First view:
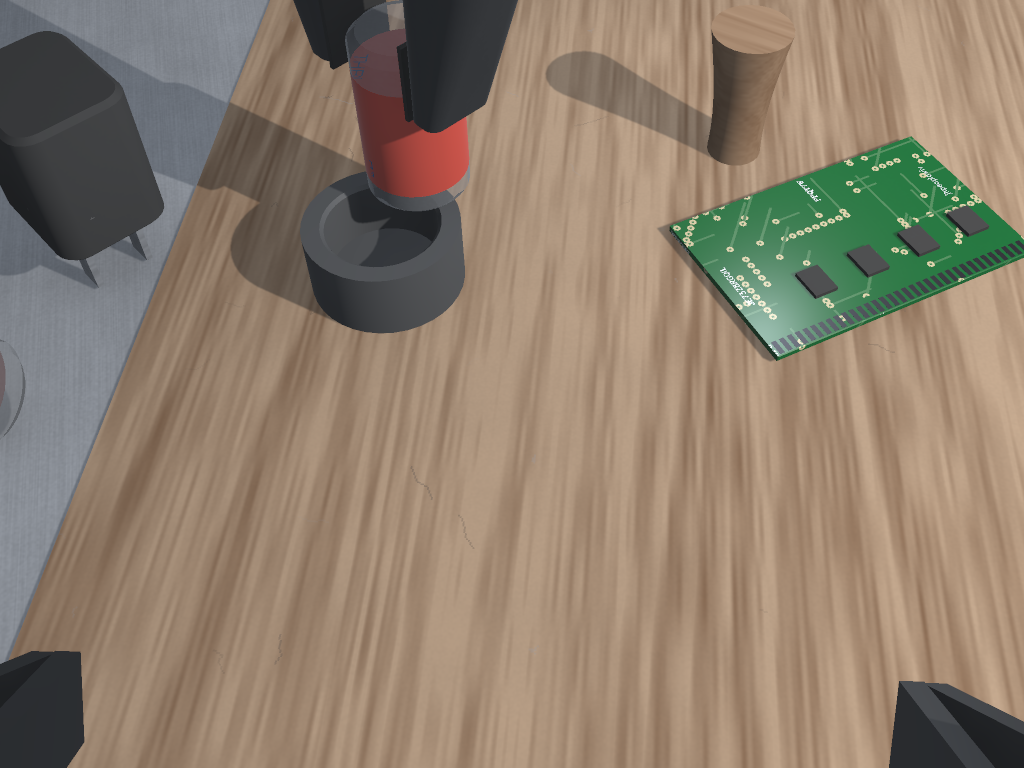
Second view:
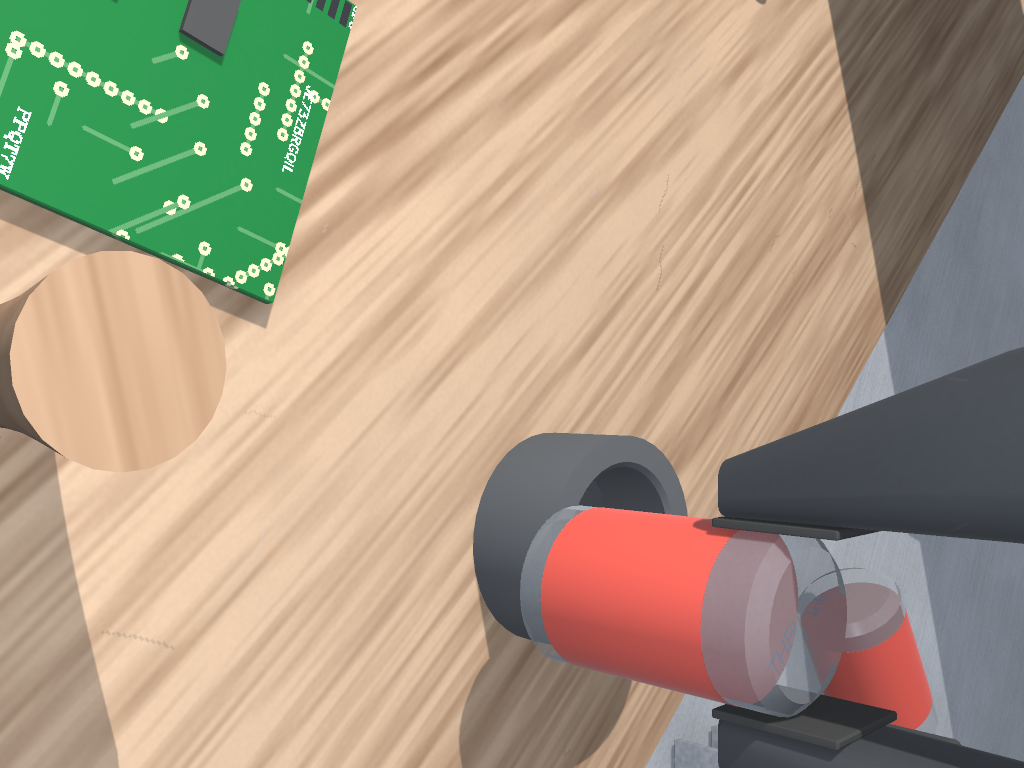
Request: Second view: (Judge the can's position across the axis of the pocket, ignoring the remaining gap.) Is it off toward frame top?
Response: No
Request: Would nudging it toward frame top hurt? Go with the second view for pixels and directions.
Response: No
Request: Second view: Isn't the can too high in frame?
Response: No
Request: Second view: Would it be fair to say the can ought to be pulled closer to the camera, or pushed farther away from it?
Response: pushed
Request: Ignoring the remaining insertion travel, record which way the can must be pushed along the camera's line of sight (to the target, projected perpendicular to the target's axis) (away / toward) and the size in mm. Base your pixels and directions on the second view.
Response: Away, 13.3 mm
